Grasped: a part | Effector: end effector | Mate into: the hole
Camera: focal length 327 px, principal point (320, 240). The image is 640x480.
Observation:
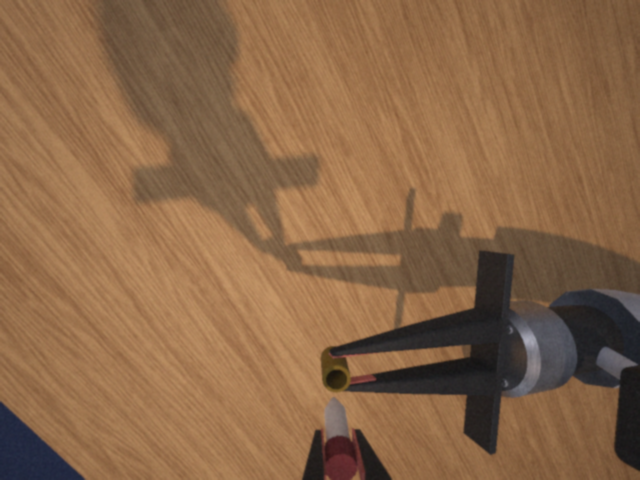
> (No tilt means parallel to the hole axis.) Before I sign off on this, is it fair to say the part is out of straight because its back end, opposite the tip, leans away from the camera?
Yes
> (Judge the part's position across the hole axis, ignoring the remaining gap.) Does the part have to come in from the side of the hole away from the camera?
Yes
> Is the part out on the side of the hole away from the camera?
Yes
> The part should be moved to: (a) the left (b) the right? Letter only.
b
